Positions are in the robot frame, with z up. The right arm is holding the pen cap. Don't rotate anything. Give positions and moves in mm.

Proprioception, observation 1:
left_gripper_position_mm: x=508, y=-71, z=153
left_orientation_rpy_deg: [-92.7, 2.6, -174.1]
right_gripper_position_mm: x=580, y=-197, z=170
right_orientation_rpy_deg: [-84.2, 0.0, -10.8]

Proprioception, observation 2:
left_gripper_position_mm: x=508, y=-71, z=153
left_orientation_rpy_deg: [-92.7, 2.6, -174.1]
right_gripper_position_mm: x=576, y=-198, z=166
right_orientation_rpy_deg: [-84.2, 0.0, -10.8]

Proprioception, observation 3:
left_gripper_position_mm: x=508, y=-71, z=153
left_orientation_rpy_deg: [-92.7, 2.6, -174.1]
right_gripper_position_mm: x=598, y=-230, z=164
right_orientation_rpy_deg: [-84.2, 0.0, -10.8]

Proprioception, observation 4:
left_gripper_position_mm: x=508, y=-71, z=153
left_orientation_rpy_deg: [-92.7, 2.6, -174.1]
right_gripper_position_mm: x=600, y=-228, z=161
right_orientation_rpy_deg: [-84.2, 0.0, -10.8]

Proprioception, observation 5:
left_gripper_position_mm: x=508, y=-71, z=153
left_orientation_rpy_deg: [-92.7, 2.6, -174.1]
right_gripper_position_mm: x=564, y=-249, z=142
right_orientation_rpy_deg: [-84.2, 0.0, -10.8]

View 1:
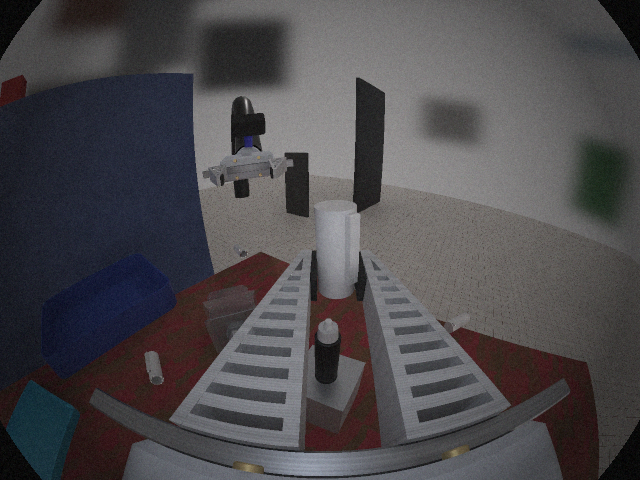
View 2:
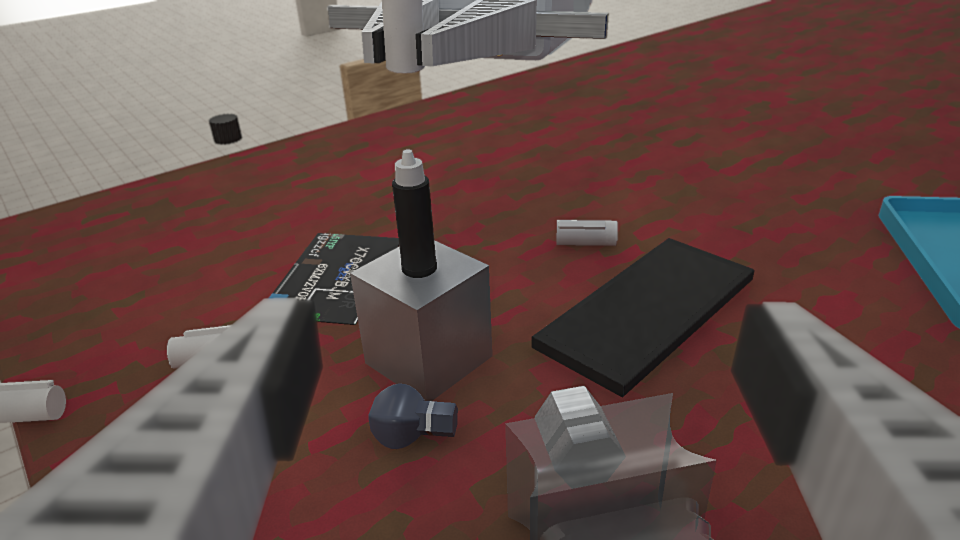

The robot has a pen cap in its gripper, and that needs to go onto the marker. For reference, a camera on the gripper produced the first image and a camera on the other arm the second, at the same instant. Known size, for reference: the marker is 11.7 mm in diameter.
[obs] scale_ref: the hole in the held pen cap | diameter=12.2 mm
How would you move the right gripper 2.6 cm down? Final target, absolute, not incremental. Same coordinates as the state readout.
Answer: x=564, y=-249, z=116
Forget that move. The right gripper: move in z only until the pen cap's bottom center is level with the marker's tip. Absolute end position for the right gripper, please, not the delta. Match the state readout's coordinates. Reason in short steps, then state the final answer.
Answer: Now at x=564, y=-249, z=142
Move by x=0, y=0, z=-29
x: 564 + 0 = 564
y: -249 + 0 = -249
z: 142 - 29 = 113
So: x=564, y=-249, z=113
